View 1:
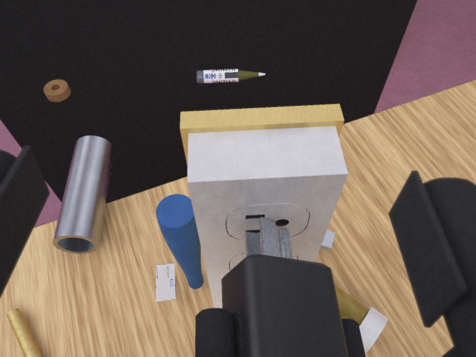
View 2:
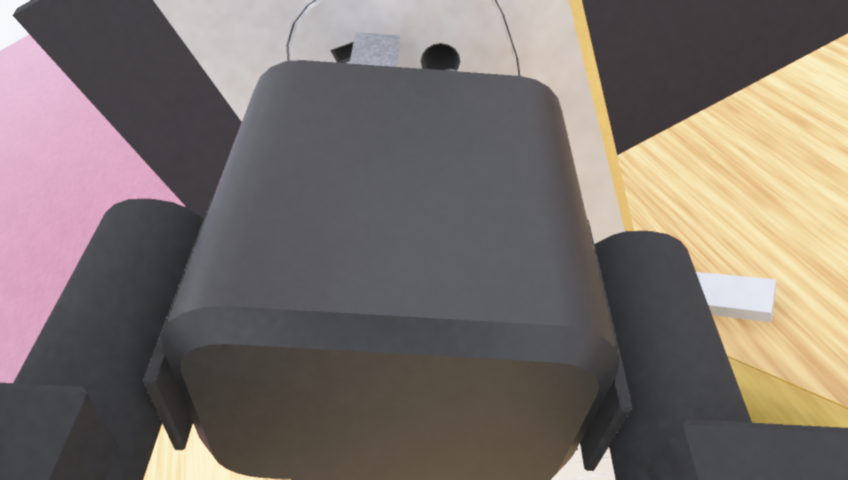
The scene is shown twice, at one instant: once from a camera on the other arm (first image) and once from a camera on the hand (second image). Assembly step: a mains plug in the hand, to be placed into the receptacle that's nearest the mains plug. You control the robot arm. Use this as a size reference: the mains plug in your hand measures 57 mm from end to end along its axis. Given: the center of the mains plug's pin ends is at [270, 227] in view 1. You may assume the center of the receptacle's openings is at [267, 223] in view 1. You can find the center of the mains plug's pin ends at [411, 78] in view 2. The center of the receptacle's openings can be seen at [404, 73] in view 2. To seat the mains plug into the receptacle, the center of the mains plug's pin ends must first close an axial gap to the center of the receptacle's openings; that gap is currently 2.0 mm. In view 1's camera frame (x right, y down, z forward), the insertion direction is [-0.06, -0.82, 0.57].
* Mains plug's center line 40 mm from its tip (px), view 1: [282, 330]
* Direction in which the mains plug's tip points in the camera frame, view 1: [-0.06, -0.82, 0.57]

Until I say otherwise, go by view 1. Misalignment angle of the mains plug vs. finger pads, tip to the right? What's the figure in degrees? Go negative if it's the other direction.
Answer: 0

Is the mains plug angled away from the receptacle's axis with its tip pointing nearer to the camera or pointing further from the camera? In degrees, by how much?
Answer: 0°
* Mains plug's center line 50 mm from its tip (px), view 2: [393, 359]
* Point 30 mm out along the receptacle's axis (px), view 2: [394, 206]

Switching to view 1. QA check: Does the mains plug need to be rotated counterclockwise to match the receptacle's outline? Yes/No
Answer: Yes
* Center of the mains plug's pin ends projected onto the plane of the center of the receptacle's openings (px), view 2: [411, 71]
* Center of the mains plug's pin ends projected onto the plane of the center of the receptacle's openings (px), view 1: [270, 223]

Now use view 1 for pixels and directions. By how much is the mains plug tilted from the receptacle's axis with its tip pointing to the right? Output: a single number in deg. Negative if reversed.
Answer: 0
